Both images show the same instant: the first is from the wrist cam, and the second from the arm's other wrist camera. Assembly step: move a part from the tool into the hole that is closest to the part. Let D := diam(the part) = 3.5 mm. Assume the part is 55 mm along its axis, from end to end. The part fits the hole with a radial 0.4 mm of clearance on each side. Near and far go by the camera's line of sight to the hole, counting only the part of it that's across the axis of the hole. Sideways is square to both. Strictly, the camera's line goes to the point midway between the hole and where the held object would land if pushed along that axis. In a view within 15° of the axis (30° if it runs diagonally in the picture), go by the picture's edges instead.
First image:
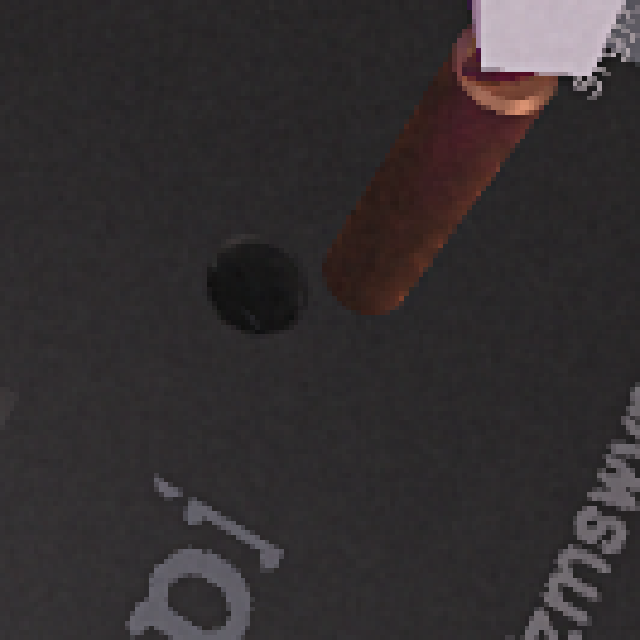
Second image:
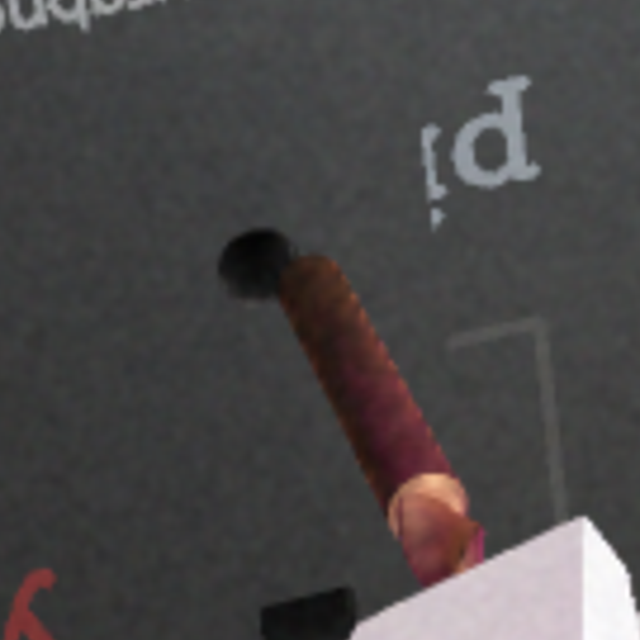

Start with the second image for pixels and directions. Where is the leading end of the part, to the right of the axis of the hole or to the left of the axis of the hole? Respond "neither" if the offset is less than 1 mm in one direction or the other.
Right
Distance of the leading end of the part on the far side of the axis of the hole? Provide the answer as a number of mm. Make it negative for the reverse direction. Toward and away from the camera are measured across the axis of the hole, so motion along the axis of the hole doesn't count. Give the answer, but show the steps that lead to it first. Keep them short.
The second image: leading end at (309, 283), hole at (257, 267)
The first image: leading end at (364, 275), hole at (256, 285)
Let g be the gap along the axis, d the offset away from the second image's camera, and s the offset to the right in the second image
s ≈ 2.0 mm
In the second image it looks 1.9 mm out along the axis: 0.45 g + 0.89 d - 0.01 s = 1.9
In the first image it looks 2.6 mm out along the axis: 0.34 g - 0.3 d - 0.89 s = 2.6
Solving: g = 10.2 mm, d = -3.0 mm
Answer: -3.0
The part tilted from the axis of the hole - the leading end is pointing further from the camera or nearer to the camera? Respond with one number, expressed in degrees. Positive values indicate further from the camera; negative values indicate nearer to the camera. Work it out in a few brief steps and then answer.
If it were straight, the part would be seen about 27° from end-on
It's seen about 27° from end-on
Its back end leans 27 - 27 = 0°
Answer: 0
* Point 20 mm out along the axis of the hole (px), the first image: (341, 135)
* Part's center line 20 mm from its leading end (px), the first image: (477, 108)
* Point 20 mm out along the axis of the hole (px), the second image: (339, 433)
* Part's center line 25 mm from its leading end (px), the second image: (432, 518)
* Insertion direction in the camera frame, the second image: [-0.28, -0.29, 0.91]
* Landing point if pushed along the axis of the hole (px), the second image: (268, 205)
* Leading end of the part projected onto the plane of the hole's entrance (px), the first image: (318, 345)
